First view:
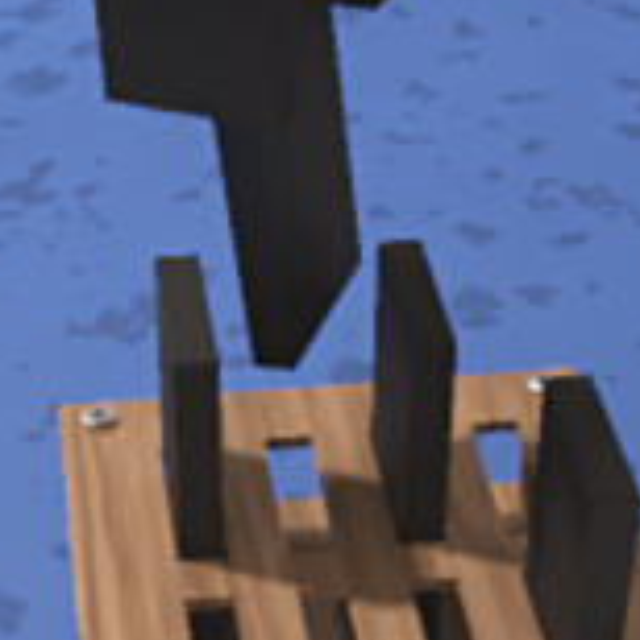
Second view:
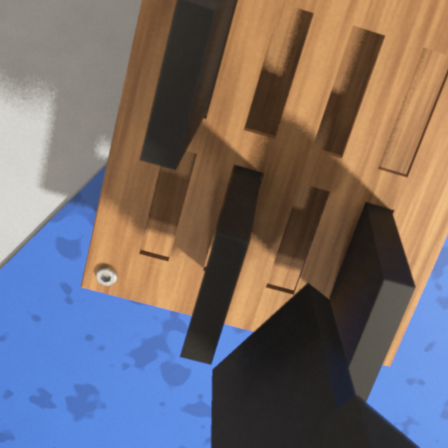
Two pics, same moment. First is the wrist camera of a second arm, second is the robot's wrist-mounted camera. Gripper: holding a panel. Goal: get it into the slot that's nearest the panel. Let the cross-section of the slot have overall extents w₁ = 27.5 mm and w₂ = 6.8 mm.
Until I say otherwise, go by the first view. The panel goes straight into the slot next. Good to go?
Not yet. Tilt the panel's tail end 8° to the right, pivoting on its tip. Roll it 28° anticlockwise, as seen from its tail end. Shift the panel 0.10 cm to the left and 0.96 cm nearer to the camera. Then slide it straight in.
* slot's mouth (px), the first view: (299, 492)
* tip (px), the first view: (309, 314)
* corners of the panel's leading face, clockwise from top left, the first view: (322, 259), (362, 262), (295, 372), (253, 368)
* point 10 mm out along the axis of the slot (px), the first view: (300, 431)
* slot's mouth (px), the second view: (296, 240)
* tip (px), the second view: (270, 334)
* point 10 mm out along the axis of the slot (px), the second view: (296, 264)
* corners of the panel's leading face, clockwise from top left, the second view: (212, 368), (307, 281), (329, 298), (234, 383)
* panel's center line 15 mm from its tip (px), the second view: (276, 391)
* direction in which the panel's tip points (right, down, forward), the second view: [-0.13, -0.36, 0.92]
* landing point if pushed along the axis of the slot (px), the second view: (275, 272)
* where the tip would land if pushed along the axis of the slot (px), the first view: (307, 453)
